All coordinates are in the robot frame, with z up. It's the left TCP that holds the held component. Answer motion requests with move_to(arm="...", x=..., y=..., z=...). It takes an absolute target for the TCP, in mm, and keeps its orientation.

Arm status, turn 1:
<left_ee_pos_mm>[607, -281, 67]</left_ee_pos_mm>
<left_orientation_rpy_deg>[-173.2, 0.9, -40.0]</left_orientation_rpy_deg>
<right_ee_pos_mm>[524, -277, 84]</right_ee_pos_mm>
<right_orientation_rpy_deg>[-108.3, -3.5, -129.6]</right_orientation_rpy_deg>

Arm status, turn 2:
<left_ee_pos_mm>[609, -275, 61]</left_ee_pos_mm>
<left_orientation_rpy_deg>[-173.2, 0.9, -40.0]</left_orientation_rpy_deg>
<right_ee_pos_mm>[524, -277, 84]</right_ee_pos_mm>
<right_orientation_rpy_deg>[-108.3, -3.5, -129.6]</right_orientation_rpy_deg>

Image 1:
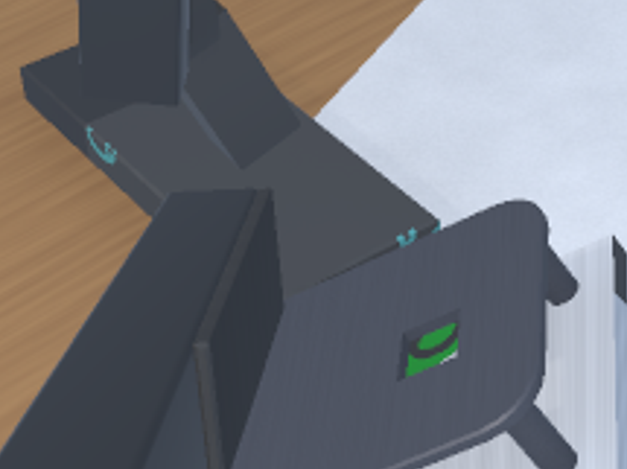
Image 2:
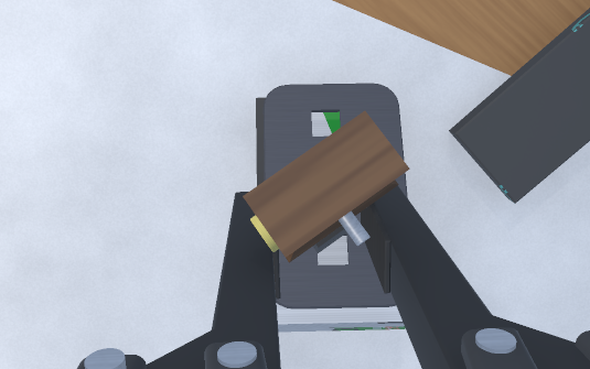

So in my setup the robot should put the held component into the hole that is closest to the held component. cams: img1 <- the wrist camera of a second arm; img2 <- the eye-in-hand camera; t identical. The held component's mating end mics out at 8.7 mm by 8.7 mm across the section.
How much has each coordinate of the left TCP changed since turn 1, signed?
[2, 6, -6]
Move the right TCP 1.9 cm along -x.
move_to(arm="right", x=505, y=-277, z=84)
